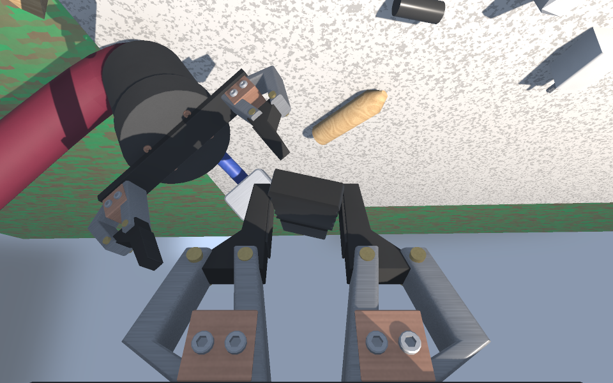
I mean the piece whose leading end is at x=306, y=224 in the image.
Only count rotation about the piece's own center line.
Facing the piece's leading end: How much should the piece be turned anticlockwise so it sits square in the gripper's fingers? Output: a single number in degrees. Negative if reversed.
-13
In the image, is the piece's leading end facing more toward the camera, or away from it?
Away
